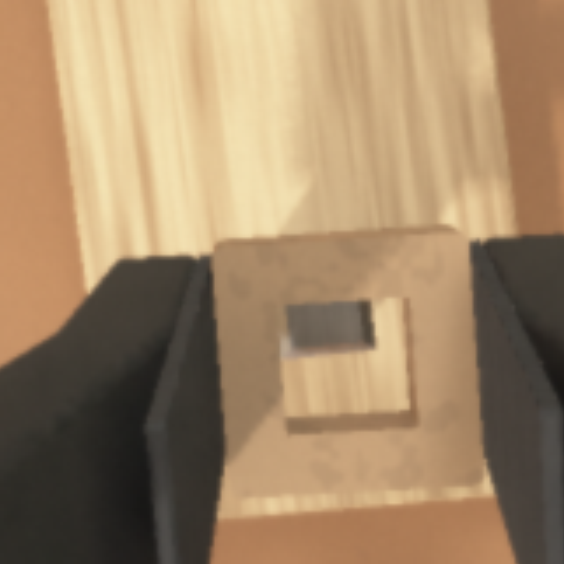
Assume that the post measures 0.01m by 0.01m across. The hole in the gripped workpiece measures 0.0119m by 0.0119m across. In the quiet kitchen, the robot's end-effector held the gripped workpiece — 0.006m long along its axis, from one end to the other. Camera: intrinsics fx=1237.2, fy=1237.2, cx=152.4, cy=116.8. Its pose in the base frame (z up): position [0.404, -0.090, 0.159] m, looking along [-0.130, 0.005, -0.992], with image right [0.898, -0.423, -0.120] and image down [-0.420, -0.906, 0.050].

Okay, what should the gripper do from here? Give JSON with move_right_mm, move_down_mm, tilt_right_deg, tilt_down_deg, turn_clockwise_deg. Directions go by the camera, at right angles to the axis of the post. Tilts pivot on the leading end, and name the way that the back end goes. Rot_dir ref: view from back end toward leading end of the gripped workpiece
{"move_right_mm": -1.7, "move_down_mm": -2.4, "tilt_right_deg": -3, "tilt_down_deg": 1, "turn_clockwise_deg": -3}
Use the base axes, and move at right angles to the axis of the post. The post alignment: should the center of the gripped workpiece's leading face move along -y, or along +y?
+y
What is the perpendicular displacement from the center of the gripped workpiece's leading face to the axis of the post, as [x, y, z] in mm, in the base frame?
[-0.6, 2.9, 0.0]
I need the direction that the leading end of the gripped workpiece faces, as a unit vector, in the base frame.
[-0.06, 0.02, -1.00]
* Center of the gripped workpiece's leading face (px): (342, 351)
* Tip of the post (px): (322, 309)
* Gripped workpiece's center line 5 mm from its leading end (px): (347, 364)
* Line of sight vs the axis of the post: 12°
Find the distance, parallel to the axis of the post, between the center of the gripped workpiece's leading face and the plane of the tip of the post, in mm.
Unclear when looking along the axis: roughly 0 to 12 mm. A side view would help.
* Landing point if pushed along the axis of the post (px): (339, 333)
